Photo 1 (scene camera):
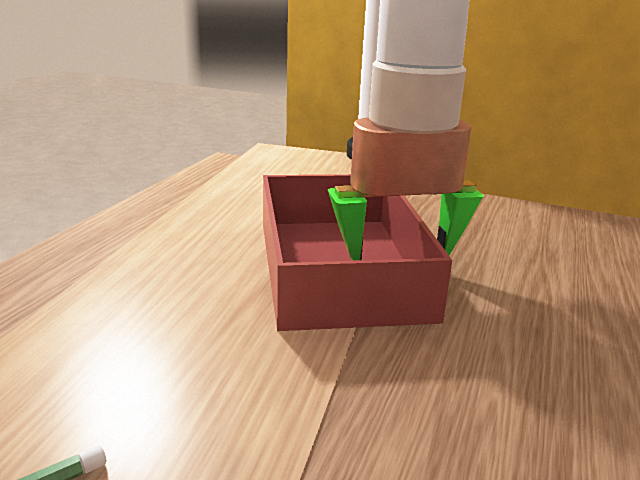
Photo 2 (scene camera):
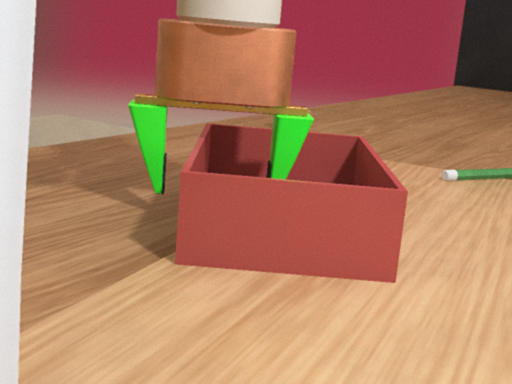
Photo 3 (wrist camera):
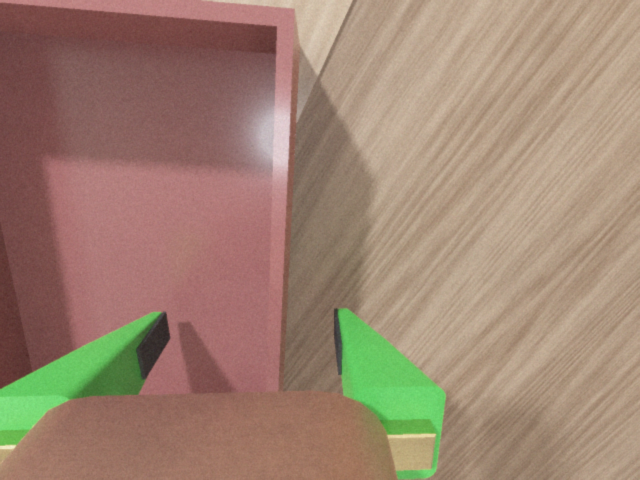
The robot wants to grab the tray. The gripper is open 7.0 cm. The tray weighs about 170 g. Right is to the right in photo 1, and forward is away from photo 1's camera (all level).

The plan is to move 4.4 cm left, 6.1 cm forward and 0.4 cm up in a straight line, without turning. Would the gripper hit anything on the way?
Yes
